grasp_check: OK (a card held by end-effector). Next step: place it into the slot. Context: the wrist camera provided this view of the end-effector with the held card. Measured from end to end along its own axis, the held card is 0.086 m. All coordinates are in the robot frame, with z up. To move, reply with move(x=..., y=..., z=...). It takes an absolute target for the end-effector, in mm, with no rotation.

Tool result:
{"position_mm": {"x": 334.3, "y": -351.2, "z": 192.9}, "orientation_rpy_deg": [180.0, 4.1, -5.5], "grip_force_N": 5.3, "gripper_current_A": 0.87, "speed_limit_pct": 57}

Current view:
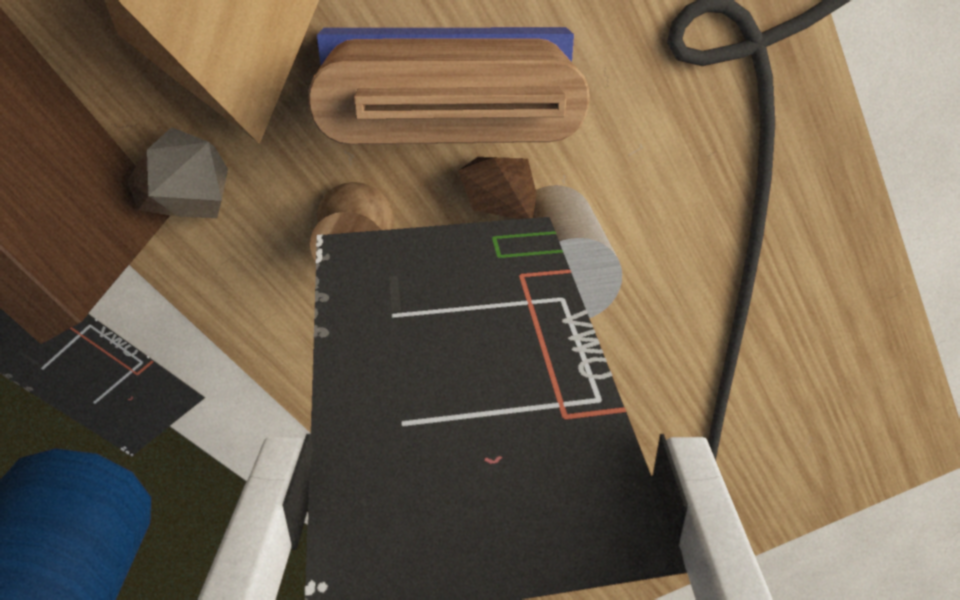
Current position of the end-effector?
{"x": 334.3, "y": -351.2, "z": 192.9}
